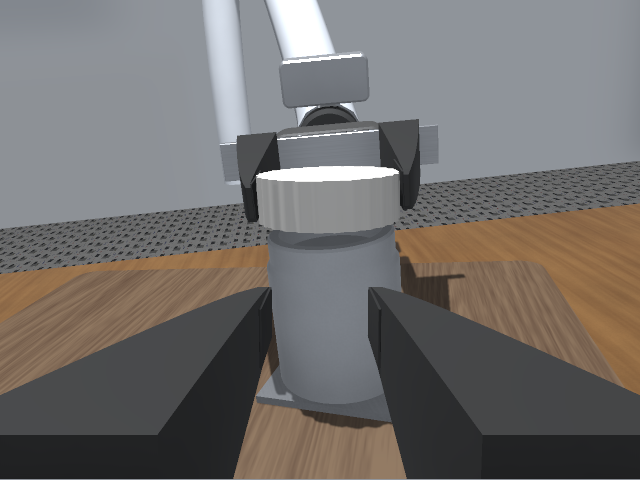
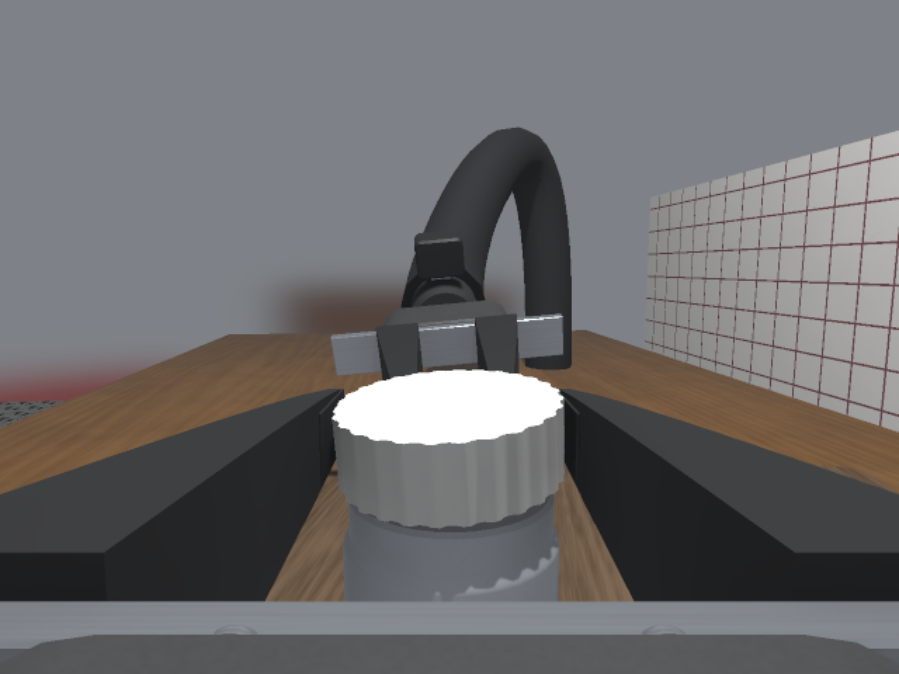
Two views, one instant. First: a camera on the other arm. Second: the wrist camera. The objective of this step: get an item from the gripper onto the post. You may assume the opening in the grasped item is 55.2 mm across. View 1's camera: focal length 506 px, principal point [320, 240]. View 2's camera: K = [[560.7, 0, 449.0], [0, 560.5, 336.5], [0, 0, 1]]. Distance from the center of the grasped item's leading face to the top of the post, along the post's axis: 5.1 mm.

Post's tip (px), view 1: [330, 229]
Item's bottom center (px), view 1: [329, 218]
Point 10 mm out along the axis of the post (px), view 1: [328, 206]
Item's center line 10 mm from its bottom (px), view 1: [328, 194]
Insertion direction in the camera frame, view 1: [0.09, 0.95, 0.30]
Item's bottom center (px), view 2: [451, 468]
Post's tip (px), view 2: [451, 486]
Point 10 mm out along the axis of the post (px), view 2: [451, 450]
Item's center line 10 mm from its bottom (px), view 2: [449, 433]
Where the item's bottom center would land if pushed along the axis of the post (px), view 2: [451, 486]
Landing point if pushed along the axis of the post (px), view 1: [330, 229]
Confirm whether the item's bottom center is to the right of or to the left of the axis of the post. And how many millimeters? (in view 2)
0.1 mm right
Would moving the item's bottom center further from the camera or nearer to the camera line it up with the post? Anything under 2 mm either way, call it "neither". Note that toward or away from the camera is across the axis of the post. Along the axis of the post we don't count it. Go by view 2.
neither
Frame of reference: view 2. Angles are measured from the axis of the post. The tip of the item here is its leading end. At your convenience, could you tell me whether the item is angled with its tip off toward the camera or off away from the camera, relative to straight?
Away
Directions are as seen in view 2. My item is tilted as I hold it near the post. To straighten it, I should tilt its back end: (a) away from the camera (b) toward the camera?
a
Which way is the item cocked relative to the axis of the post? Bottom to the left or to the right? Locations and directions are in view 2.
Right
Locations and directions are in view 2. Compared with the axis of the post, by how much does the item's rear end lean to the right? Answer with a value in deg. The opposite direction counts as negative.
-3
